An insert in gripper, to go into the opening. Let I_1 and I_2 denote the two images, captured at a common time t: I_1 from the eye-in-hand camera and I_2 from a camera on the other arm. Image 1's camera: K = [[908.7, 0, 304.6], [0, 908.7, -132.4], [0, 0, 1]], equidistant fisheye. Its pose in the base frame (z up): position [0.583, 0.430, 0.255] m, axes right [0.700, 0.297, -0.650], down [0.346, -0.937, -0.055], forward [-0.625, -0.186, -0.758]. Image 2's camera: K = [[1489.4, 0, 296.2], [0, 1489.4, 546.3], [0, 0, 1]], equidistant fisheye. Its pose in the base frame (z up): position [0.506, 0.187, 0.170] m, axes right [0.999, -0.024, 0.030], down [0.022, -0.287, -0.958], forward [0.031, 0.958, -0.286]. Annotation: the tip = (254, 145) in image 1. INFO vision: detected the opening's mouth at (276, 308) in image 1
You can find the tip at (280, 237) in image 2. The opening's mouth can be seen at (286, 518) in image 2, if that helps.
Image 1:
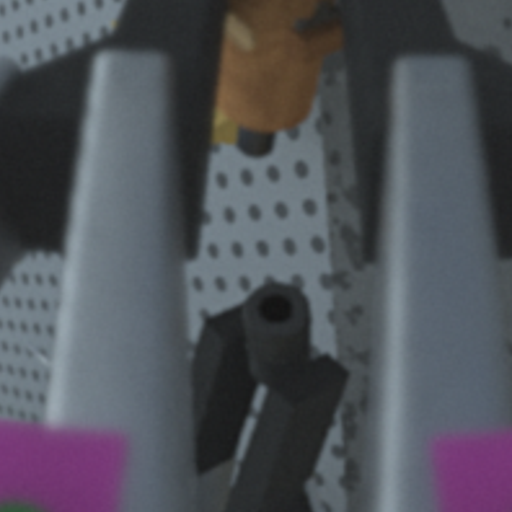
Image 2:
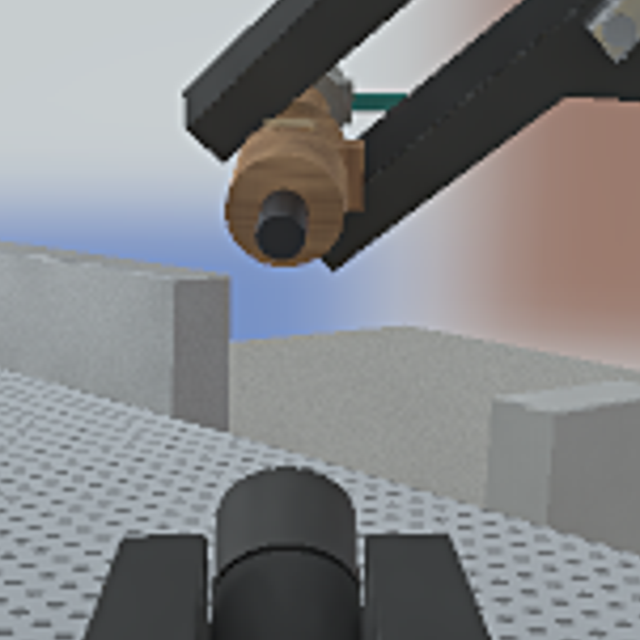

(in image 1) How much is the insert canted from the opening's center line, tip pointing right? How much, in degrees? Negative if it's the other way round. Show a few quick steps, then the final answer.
Tip at (254, 145)
20 mm back along its center line: (273, 42)
If it were straight, that would be at (247, 49)
The difference has a component of 26.5 px right
At about 7.13 px/mm, that's 26.5 / 7.13 = 3.7 mm
Its tail end leans asin(3.7 / 20) = 11° that way, so its tip points left
=> -11

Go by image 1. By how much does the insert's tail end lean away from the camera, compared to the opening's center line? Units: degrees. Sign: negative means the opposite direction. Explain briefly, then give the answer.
If it were straight, the insert would be seen about 43° from end-on
It's seen about 48° from end-on
Its tail end leans 48 - 43 = 5° farther from the camera, so its tip points closer to the camera
=> 5
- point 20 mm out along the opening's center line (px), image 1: (272, 248)
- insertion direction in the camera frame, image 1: [0.02, 0.87, 0.50]
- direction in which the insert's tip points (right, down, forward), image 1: [-0.16, 0.90, 0.41]
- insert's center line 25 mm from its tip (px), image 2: (290, 175)
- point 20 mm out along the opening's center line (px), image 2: (285, 389)
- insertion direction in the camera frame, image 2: [0.01, 0.68, -0.74]
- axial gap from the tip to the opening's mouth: 47.9 mm
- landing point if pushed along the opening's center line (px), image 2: (280, 505)
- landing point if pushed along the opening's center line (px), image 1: (268, 310)
